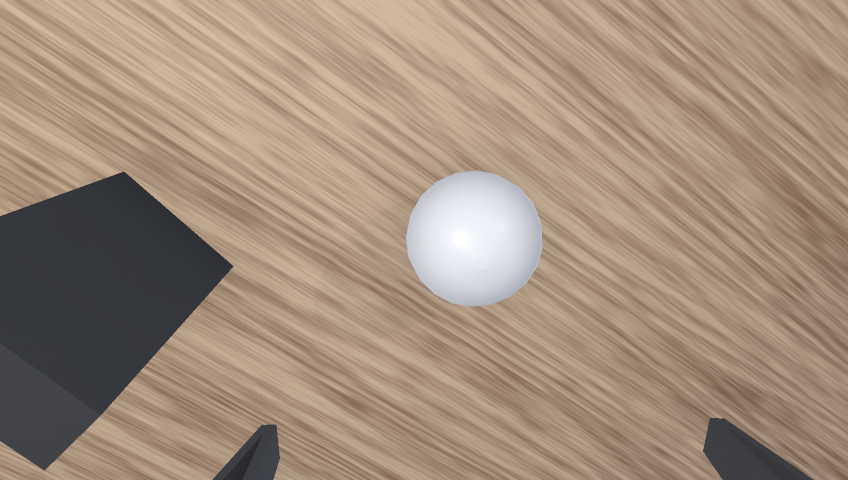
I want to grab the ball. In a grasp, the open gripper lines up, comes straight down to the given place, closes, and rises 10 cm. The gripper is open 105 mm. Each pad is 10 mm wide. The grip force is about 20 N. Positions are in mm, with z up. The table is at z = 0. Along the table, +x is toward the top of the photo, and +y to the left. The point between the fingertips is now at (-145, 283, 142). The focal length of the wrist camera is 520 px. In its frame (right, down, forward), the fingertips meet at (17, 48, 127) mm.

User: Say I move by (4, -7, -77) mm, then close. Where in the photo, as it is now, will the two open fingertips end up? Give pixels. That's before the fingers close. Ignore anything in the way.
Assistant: (345, 294) and (618, 292)

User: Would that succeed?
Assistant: No

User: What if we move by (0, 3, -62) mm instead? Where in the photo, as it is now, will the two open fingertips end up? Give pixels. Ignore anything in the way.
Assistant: (312, 322) and (605, 319)

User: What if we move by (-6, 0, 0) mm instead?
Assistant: (280, 461) and (702, 454)

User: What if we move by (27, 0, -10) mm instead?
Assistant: (278, 322) and (703, 318)

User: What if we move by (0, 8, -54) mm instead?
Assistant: (292, 333) and (598, 330)

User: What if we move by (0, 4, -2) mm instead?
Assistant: (265, 436) and (688, 430)

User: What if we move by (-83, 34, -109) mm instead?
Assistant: (276, 431) and (490, 428)

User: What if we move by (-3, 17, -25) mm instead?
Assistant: (240, 392) and (600, 388)
